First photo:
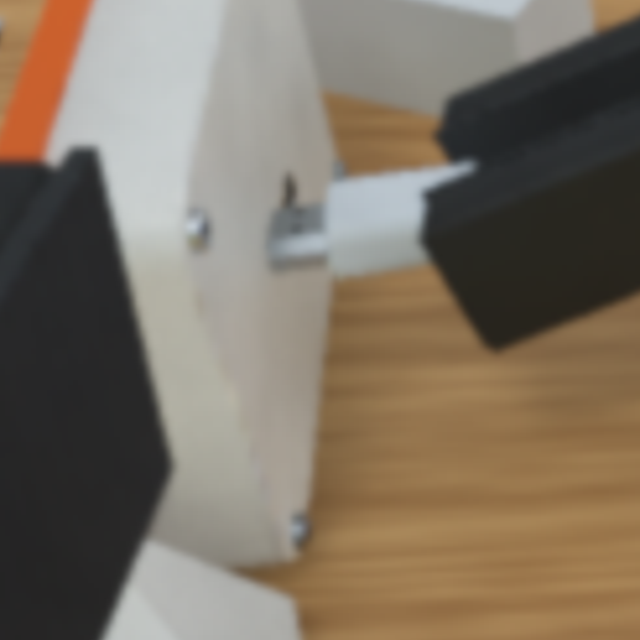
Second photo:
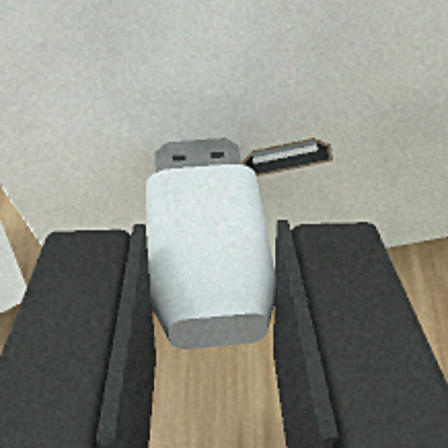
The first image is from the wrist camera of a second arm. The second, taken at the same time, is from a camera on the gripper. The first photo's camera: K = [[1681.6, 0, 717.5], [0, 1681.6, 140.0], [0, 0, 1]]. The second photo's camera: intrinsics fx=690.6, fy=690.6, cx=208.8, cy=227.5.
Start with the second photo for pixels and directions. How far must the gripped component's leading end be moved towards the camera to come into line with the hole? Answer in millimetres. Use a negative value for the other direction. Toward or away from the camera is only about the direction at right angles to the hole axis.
-4.8
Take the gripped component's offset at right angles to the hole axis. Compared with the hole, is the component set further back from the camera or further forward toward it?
Further forward
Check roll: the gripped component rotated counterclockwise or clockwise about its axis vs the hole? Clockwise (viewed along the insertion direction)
Clockwise
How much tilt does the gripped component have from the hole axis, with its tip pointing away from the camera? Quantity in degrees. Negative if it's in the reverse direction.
0.3
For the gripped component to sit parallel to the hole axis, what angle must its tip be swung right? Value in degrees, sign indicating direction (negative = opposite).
2.6
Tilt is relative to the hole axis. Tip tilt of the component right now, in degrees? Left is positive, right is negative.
+2.6°
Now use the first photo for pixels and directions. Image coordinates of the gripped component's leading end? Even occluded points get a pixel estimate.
[272, 237]
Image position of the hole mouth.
[287, 207]
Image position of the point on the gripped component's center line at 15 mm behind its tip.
[371, 224]
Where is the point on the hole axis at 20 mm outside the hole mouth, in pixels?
[412, 194]
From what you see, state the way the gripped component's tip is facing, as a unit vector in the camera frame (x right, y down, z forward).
[-0.99, 0.13, -0.08]
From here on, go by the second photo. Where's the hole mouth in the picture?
[285, 157]
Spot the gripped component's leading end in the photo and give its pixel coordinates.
[196, 149]
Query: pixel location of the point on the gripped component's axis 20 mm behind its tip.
[207, 239]
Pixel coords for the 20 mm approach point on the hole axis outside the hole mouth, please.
[301, 247]
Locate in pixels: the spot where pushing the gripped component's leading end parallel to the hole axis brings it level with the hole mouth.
[196, 147]
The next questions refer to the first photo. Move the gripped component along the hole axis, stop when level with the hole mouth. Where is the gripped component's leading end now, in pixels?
[269, 238]
